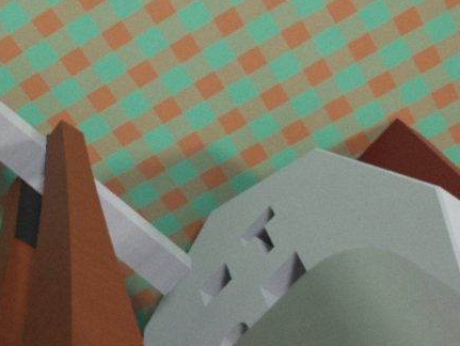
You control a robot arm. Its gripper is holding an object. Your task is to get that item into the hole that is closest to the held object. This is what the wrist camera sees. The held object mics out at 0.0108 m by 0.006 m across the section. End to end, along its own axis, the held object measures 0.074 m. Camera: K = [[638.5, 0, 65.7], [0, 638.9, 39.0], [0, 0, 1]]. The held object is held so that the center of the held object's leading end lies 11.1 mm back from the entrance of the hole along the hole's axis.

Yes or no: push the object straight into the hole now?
No. Tilt the object's back end 9.2 degrees down in the image and 10.5 degrees closer to the camera, pivoting on its tip. Move the object 0.32 cm up in the image. Then push it straight in.
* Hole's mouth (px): (215, 284)
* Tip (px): (178, 277)
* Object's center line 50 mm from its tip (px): (36, 160)
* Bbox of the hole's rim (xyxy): [199, 261, 232, 307]
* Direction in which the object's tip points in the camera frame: [0.77, 0.63, 0.01]
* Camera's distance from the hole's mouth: 19.3 cm
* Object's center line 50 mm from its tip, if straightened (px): (24, 189)
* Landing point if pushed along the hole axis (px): (210, 295)
